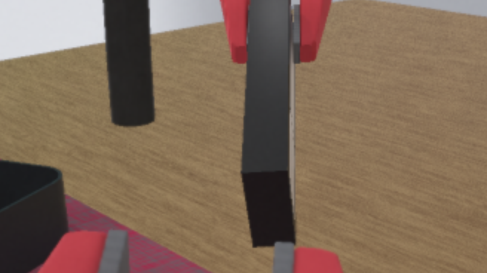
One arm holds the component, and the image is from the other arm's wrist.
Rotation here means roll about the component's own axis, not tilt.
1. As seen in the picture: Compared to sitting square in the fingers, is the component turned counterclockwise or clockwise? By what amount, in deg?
Counterclockwise, 3°
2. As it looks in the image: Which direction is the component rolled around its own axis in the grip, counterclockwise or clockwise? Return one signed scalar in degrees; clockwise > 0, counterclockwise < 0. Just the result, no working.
-3
